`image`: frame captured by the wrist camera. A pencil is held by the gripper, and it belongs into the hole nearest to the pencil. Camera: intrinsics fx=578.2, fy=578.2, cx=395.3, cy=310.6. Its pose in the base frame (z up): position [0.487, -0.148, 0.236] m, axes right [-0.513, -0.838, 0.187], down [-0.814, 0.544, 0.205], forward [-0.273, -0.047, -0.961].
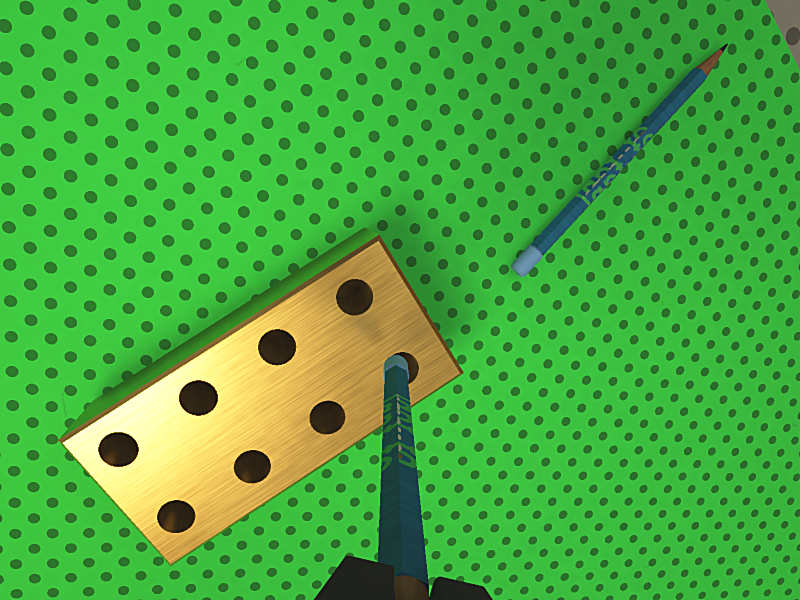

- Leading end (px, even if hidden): (395, 365)
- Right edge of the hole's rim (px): (418, 368)
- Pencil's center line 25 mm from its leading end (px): (396, 389)
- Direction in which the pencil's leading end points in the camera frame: [-0.01, -0.17, 0.98]
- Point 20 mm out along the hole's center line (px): (413, 387)
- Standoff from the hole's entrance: 20.4 mm
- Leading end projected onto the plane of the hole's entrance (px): (385, 348)

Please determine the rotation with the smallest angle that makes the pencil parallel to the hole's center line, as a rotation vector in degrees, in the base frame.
[8, -7, 0]

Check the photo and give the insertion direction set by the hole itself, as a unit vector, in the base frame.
[0.00, 0.00, -1.00]

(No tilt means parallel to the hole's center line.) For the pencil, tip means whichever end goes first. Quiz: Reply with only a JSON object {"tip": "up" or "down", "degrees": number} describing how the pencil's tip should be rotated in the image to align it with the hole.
{"tip": "up", "degrees": 2}

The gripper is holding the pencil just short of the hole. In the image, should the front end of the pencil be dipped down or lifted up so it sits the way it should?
up

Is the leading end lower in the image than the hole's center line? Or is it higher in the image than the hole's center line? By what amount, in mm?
7.9 mm higher

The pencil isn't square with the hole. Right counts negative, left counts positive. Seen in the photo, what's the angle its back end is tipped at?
10°

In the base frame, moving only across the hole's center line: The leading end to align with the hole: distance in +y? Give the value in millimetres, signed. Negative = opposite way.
-1.0

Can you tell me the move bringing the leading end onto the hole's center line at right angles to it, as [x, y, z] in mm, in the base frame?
[-9.9, -1.0, 0.0]
